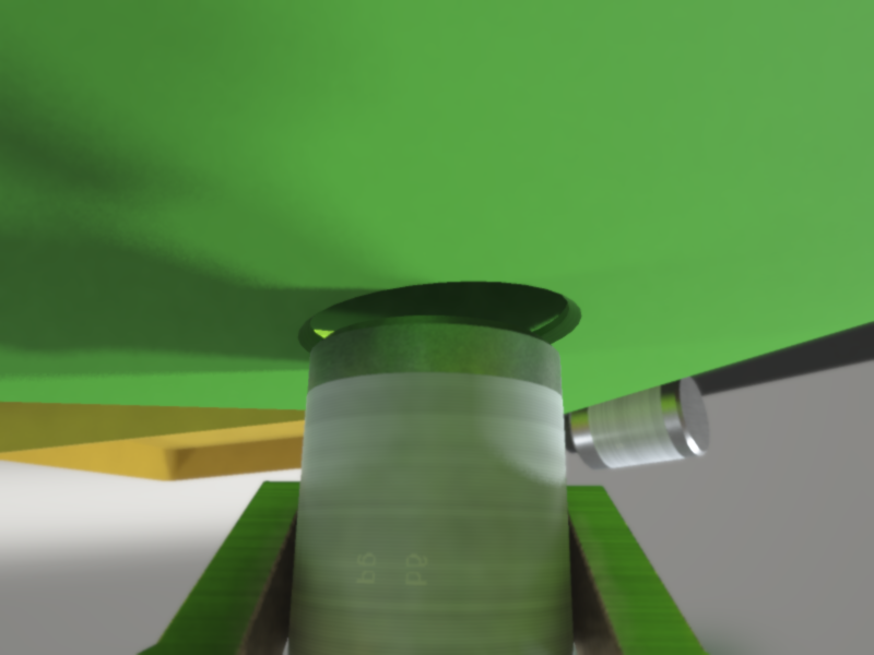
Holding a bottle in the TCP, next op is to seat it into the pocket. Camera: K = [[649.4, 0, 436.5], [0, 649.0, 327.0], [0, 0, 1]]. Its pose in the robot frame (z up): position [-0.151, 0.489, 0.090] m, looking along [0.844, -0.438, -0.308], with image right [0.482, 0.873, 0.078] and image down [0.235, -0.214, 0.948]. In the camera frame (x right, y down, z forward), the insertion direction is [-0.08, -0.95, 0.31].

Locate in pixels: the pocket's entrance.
(440, 334)
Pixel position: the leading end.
(435, 351)
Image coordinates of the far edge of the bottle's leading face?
(438, 377)
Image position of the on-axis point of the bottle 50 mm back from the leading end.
(431, 642)
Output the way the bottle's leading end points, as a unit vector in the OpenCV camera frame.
[0.01, -0.95, 0.31]
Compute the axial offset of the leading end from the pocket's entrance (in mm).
3.2 mm
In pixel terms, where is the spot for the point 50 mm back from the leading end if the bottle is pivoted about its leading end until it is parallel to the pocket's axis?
(458, 642)
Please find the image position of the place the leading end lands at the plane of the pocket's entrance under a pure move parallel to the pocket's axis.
(434, 335)
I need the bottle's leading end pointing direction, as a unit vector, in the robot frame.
[0.04, 0.08, -1.00]
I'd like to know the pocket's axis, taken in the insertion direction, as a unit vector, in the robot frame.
[0.00, 0.00, -1.00]
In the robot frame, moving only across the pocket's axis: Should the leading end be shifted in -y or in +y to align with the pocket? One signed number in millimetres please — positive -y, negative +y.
-1.2
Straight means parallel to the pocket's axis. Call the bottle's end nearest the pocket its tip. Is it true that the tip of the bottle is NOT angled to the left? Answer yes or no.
yes
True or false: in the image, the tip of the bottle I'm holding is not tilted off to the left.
True
